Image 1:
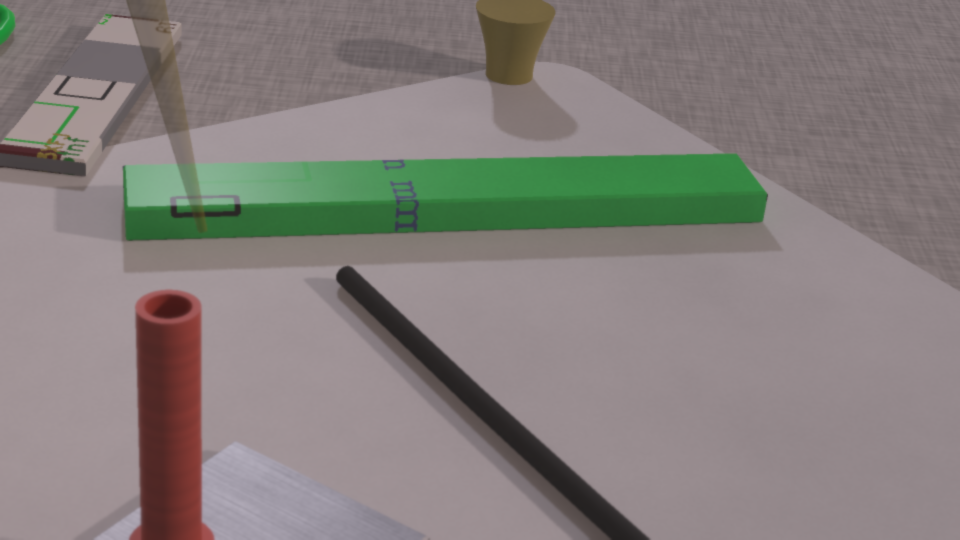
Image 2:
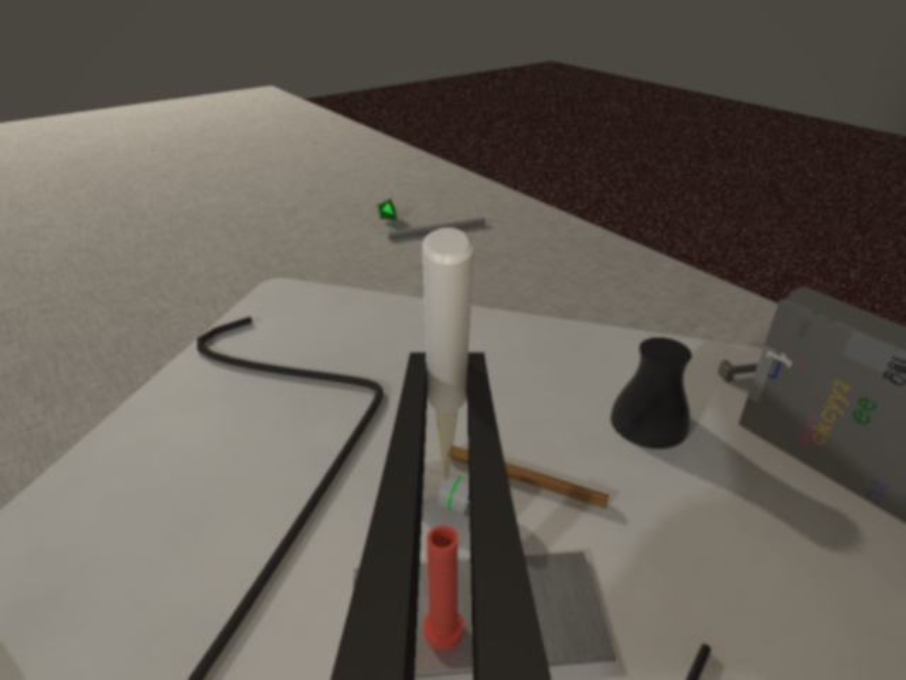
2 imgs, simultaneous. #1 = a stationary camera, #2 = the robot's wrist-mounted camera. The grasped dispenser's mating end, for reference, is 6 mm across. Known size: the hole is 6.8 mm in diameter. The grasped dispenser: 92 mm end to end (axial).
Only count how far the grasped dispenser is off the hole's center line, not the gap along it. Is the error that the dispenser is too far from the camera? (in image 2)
Yes
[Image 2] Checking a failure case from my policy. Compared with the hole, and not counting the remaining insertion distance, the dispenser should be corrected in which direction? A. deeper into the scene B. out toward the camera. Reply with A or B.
B
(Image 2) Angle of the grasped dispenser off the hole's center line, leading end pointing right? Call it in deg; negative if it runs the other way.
-0.4
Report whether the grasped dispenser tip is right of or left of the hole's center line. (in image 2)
Right
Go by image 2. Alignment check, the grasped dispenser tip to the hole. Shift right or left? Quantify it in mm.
1.3 mm left
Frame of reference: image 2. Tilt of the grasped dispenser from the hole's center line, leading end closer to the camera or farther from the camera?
Farther
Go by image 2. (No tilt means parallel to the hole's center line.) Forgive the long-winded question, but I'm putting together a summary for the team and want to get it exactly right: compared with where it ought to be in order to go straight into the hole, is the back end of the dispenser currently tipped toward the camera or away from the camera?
Toward
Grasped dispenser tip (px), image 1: (202,231)
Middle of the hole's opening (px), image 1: (168,306)
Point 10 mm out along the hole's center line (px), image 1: (167,245)
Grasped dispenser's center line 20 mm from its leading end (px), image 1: (167,87)
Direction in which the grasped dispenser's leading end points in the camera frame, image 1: [0.18, 0.93, 0.32]
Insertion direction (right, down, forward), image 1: [-0.08, 0.86, 0.50]
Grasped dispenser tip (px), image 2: (446,478)
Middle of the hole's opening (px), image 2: (442,538)
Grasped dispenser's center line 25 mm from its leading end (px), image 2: (446,434)
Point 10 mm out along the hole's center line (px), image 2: (442,514)
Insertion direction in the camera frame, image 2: [0.00, 0.83, 0.56]
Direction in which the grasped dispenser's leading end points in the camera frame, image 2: [-0.01, 0.61, 0.79]
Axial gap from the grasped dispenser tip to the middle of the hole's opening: 16.0 mm
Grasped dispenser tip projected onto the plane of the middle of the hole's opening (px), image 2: (446,515)
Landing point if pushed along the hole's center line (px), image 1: (203,331)
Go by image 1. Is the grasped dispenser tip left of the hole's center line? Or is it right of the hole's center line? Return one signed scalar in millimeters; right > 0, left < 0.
4.8
